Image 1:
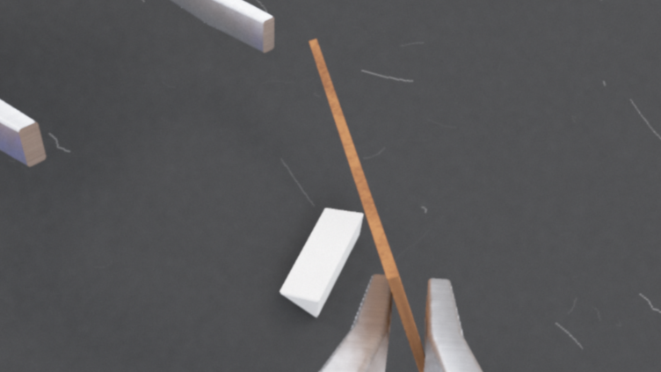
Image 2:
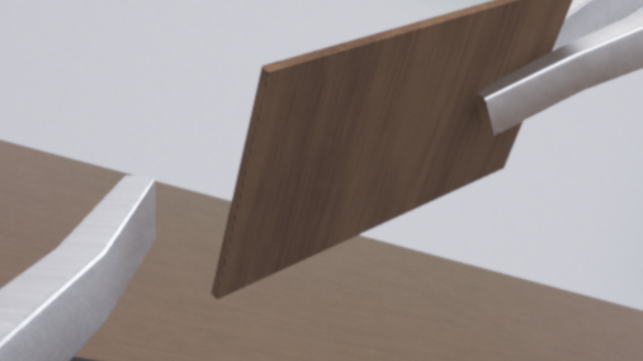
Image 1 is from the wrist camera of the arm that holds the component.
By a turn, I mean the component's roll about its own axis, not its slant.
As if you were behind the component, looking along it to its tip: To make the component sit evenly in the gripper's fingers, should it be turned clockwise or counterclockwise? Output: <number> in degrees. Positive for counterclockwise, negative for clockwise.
-16
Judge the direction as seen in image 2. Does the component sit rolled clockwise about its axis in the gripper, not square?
Yes
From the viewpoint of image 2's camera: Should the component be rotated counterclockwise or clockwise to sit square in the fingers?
Counterclockwise
